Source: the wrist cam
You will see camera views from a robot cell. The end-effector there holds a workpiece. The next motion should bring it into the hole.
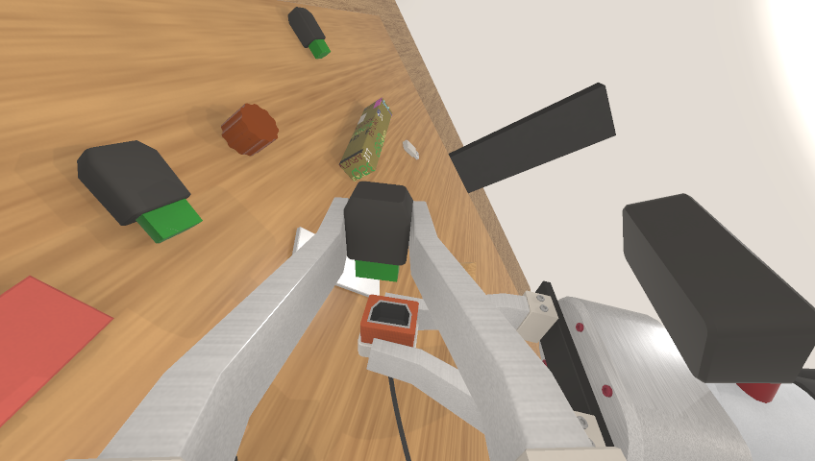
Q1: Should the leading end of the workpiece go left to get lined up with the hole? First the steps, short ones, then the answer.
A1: Tip at [378, 270], hole at [390, 313]
Gap along the axis ≈ 25.9 mm
Pushed straight in, it lands at [377, 306]
Its miss has a component of 13.3 px left
Scale that way ≈ 1.95 px/mm
Offset = 13.3 / 1.95 = 6.8 mm
Answer: No

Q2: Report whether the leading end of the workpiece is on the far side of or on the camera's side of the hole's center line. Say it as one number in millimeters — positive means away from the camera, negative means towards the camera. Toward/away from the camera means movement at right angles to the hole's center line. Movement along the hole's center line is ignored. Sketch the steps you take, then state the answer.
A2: Tip at [378, 270], hole at [390, 313]
Gap along the axis ≈ 25.9 mm
Pushed straight in, it lands at [377, 306]
Its miss has a component of 6.1 px away from the camera
Scale that way ≈ 1.59 px/mm
Offset = 6.1 / 1.59 = 3.8 mm
Answer: 3.8

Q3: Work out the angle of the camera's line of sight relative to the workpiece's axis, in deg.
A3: 44

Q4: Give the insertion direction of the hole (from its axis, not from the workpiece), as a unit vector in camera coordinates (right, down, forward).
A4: [-0.08, 0.81, 0.58]

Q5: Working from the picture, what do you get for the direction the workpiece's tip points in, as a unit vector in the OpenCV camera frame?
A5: [-0.07, 0.79, 0.60]

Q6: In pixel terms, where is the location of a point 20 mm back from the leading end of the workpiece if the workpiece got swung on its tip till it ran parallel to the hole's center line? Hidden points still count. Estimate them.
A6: [379, 236]
